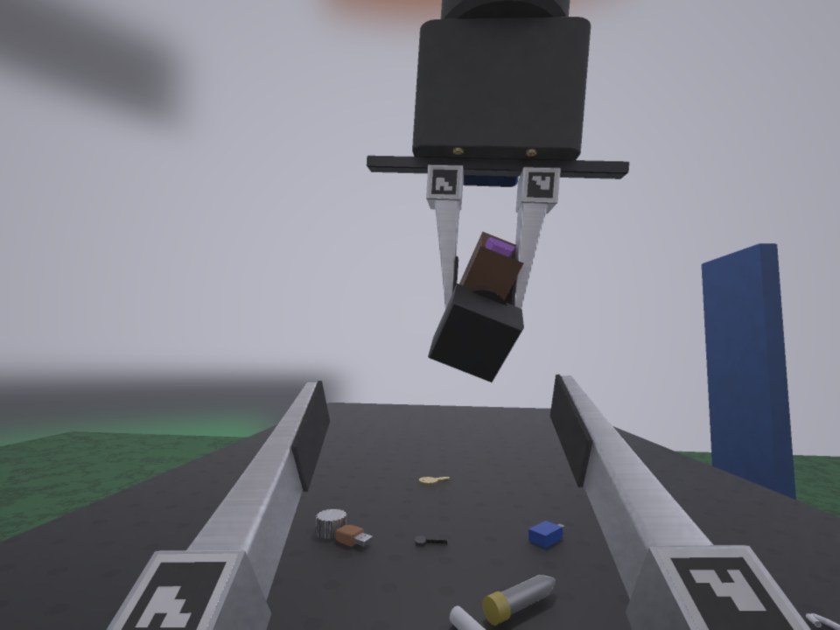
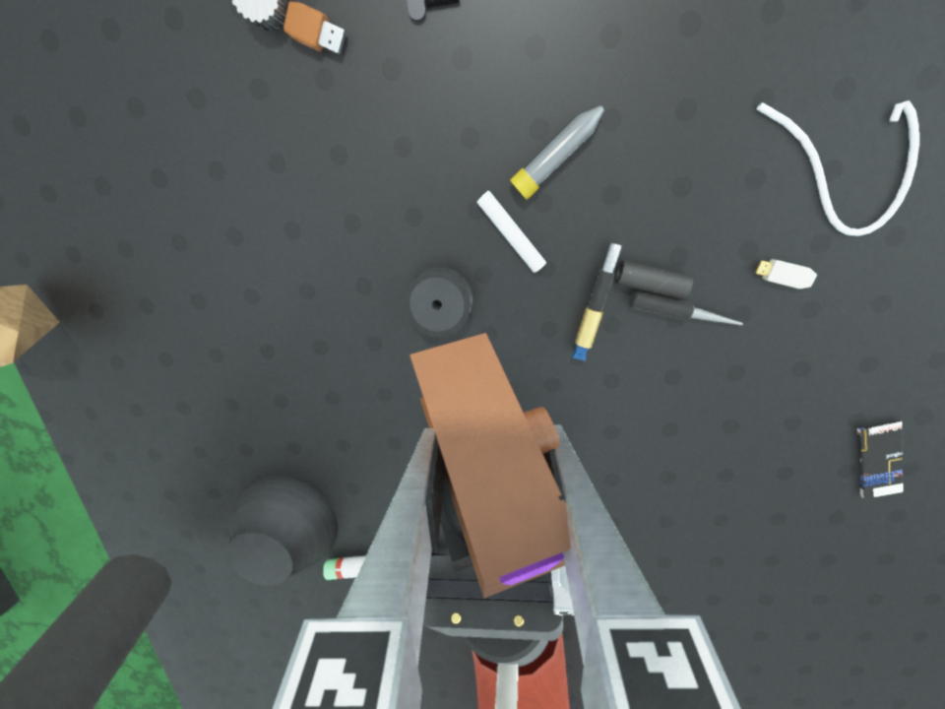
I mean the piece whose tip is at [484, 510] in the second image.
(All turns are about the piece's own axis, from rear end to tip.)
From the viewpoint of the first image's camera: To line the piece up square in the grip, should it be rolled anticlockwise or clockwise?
Anticlockwise
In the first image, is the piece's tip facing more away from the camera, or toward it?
Toward
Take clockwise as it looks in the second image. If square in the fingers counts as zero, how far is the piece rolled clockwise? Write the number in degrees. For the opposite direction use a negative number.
-19
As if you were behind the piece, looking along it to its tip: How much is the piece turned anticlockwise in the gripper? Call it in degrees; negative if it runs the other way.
19
